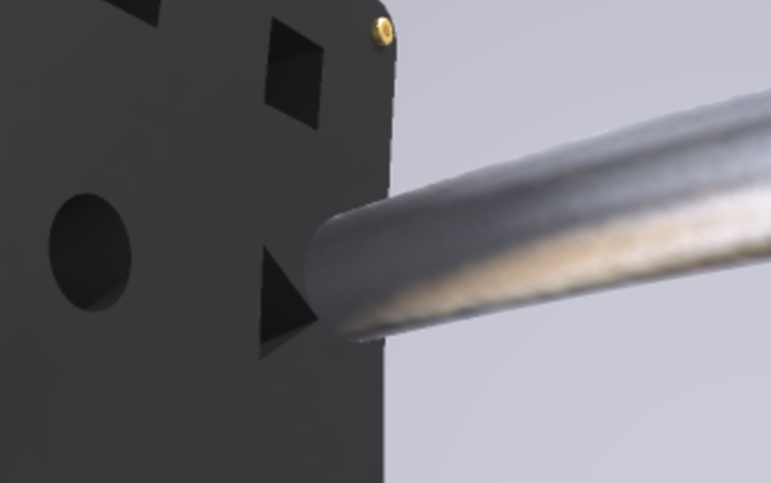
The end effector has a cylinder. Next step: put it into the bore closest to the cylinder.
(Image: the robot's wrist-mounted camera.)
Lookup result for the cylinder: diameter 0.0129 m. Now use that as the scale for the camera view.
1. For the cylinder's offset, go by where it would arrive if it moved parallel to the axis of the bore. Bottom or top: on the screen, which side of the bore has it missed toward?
bottom
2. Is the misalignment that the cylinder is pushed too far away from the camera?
Yes
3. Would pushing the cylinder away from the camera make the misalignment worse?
Yes
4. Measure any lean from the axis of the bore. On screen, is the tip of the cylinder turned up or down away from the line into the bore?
down
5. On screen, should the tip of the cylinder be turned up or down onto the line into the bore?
up
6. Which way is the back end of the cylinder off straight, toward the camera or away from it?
Toward the camera, by 18°.
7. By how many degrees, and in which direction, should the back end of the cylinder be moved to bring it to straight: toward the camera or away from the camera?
18°, away from the camera
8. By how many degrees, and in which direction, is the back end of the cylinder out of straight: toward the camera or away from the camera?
18°, toward the camera
